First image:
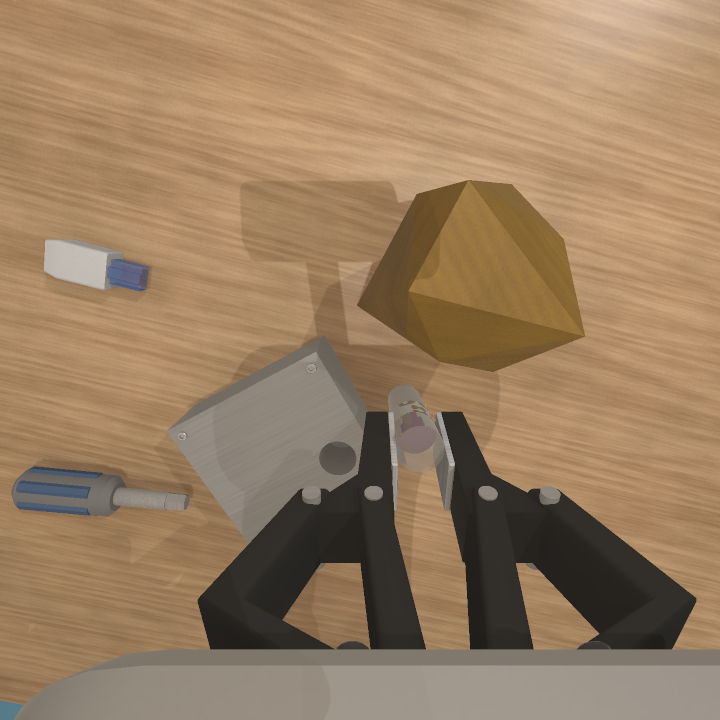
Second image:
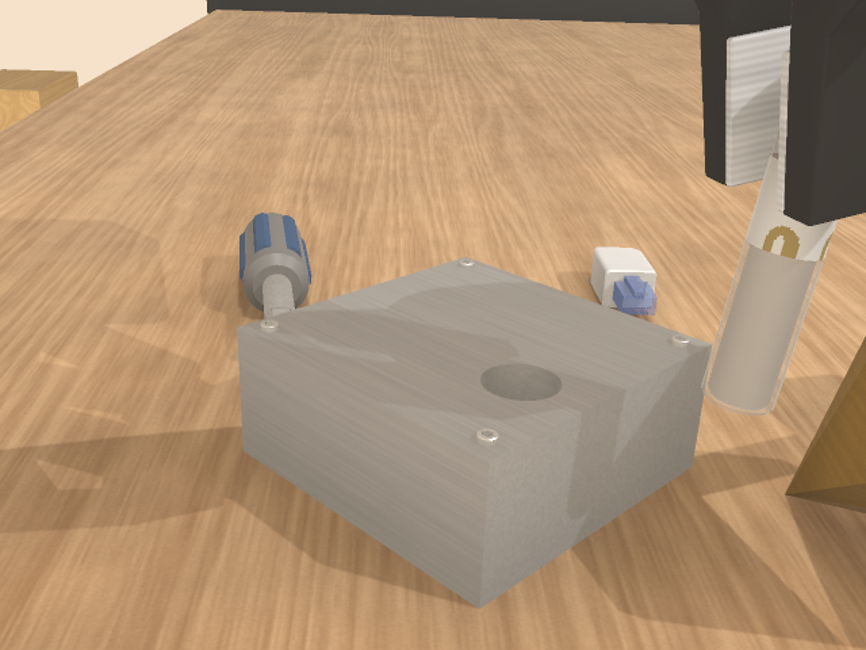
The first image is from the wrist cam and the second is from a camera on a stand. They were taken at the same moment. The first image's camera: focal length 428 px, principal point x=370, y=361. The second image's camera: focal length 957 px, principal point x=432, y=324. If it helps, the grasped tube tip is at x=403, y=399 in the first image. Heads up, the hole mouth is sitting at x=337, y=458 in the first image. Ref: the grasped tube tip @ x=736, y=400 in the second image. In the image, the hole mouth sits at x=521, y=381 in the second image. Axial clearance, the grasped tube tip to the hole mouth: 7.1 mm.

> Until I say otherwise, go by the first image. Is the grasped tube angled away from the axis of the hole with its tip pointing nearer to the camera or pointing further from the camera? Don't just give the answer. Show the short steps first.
If it were straight, the grasped tube would be seen about 21° from end-on
It's seen about 14° from end-on
Its rear end leans 21 - 14 = 7° nearer to the camera, so its tip points further from the camera
=> further

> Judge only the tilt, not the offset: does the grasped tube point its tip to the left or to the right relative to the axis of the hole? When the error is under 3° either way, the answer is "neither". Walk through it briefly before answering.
Tip at x=403, y=399
50 mm back along its center line: x=415, y=435
If it were straight, that would be at x=413, y=455
The difference has a component of 0.8 px to the right
At about 3.1 px/mm, that's 0.8 / 3.1 = 0.3 mm
Its rear end leans asin(0.3 / 50) = 0° that way
=> neither

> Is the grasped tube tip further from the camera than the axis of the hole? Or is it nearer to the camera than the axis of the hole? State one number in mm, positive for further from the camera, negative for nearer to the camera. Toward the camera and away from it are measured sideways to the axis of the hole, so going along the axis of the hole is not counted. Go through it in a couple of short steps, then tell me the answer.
The first image: tip at x=403, y=399, hole at x=337, y=458
The second image: tip at x=736, y=400, hole at x=521, y=381
Let g be the gap along the axis, d the offset away from the first image's camera, and s the offset to the right in the first image
s ≈ 29.3 mm
In the first image it looks -29.1 mm out along the axis: 0.49 g + 0.86 d - 0.13 s = -29.1
In the second image it looks -0.2 mm out along the axis: 0.9 g - 0.16 d - 0.41 s = -0.2
Solving: g = 7.2 mm, d = -33.5 mm
=> -33.5

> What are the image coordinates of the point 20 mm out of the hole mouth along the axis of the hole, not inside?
x=333, y=481

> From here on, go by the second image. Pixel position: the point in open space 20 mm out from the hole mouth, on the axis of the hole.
x=527, y=295

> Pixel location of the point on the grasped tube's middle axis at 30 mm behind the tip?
x=782, y=255

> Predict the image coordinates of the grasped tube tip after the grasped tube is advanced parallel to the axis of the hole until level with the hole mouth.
x=730, y=432

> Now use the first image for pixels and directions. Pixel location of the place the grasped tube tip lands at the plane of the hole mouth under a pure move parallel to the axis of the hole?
x=402, y=394

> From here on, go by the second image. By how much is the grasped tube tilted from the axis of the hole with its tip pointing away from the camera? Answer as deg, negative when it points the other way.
-4

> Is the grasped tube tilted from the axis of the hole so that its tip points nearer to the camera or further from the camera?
nearer

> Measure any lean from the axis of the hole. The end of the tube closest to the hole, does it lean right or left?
It leans left.

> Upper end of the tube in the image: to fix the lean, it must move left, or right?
left
